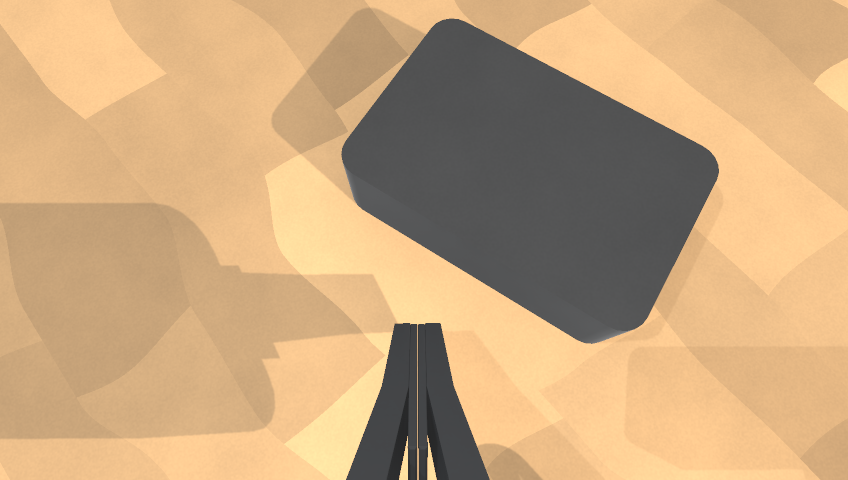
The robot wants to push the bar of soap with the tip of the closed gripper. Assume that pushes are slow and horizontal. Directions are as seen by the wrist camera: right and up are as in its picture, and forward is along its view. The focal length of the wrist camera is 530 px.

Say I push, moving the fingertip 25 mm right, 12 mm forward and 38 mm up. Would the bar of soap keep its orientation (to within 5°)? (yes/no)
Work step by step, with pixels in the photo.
The push goes from [417, 343] to [503, 205].
In the photo, it goes mostly up.
The center of mass is at [520, 180].
The push's line passes through the center of mass.
Pushing up, through the center of mass, slides it with almost no turn.
Answer: yes
